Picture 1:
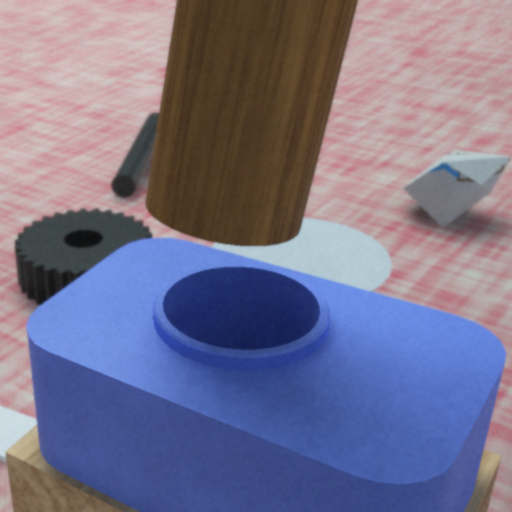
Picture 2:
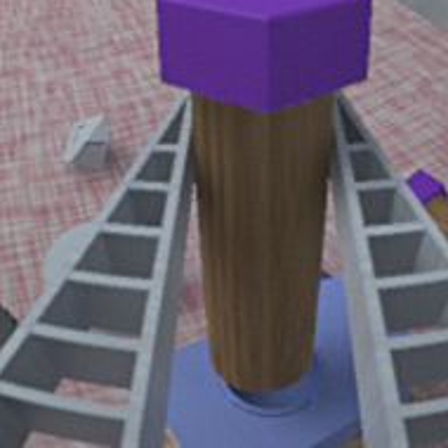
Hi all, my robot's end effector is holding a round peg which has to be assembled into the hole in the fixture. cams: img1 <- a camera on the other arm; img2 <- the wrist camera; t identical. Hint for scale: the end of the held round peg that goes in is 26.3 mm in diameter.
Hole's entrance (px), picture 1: (240, 304)
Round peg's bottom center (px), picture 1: (222, 212)
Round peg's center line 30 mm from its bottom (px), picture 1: (258, 32)
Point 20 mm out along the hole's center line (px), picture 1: (244, 203)
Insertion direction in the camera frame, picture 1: [0.07, 0.86, 0.50]
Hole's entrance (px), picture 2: (272, 369)
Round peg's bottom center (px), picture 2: (261, 353)
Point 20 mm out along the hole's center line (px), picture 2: (272, 341)
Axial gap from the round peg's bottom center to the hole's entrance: 17 mm
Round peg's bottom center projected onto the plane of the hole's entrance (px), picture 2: (261, 376)
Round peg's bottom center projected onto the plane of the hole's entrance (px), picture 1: (219, 300)
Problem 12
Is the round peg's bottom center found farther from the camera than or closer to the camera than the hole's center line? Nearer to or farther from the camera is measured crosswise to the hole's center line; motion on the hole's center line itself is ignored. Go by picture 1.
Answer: Farther
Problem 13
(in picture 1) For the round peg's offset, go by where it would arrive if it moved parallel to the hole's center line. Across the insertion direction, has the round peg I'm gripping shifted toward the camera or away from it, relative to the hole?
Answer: It has shifted away from the camera.
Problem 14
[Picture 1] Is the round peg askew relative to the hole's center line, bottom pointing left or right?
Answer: Left
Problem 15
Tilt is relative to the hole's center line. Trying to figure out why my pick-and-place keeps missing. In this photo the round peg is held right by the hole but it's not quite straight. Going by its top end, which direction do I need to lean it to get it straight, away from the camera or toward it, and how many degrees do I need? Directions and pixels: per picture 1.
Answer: Toward the camera, 5°
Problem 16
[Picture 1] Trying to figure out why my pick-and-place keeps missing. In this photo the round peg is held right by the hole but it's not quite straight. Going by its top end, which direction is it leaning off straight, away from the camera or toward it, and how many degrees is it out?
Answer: Away from the camera, 5°
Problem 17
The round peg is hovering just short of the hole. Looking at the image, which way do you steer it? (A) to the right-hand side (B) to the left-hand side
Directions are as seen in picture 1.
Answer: A
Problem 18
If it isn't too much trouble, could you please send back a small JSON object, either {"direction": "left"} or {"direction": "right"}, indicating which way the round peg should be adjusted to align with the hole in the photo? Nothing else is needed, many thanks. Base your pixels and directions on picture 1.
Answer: {"direction": "right"}
